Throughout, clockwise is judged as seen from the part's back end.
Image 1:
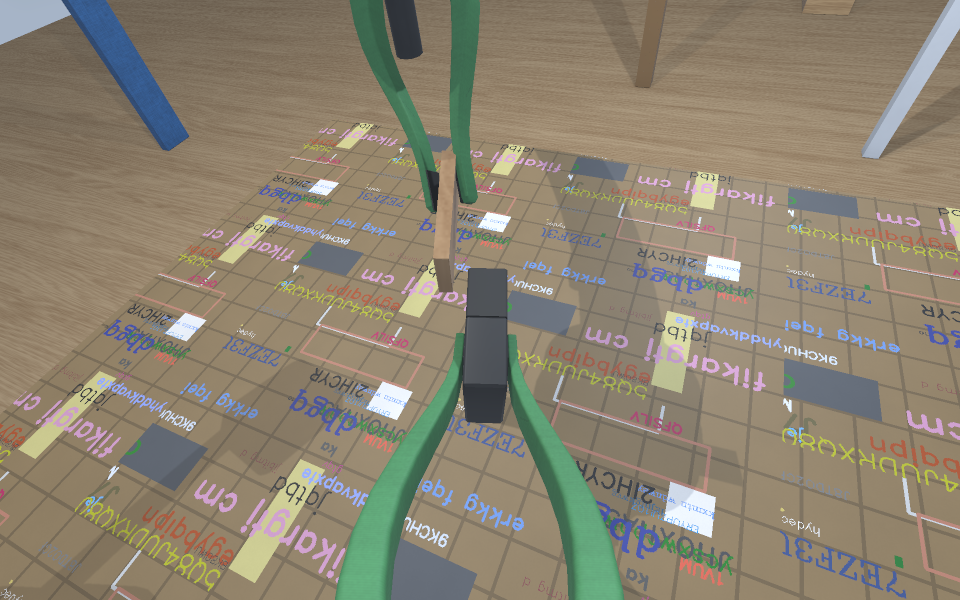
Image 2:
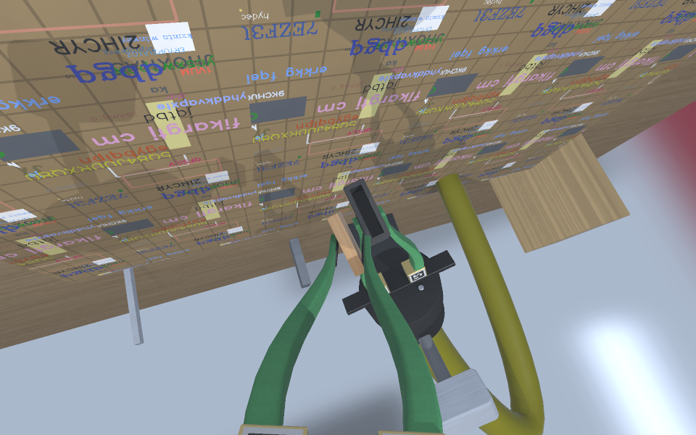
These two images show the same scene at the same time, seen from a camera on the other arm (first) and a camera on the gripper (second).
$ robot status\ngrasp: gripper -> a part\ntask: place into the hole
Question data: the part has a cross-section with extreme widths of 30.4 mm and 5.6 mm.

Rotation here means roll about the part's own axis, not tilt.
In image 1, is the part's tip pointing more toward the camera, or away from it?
toward

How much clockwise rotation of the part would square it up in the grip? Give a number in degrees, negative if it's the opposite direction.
29

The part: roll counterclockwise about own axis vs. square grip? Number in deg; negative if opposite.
29
